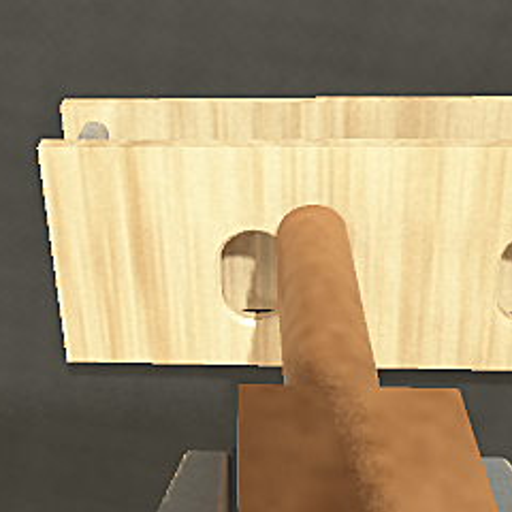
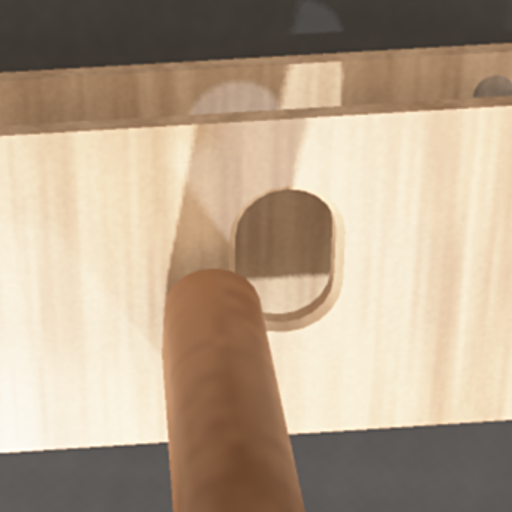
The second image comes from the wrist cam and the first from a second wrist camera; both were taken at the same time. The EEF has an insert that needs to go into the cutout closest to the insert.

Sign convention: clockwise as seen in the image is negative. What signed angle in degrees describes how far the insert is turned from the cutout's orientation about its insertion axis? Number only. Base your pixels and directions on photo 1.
-3

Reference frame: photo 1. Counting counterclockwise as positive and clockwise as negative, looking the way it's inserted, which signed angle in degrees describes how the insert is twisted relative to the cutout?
-3°

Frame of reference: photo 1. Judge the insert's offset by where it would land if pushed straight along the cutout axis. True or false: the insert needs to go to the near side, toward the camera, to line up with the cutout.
False

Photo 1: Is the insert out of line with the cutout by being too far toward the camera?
Yes

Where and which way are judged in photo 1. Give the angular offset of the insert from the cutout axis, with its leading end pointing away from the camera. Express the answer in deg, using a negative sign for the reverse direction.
0

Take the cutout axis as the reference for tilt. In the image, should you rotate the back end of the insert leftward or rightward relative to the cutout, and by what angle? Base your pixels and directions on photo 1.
Leftward, 4°

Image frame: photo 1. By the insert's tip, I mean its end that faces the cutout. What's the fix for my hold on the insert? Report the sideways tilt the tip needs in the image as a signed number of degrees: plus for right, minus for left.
4°
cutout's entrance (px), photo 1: (255, 279)
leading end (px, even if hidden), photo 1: (310, 249)
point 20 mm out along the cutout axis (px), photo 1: (250, 363)
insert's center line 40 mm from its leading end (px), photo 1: (337, 444)
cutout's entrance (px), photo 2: (286, 261)
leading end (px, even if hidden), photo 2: (210, 330)
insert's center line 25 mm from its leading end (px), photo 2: (231, 478)
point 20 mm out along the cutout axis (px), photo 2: (326, 365)
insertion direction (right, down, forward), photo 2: [-0.04, -0.41, 0.91]
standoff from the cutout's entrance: 2.0 mm
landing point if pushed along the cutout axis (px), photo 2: (208, 320)
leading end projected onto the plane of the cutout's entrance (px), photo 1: (310, 242)
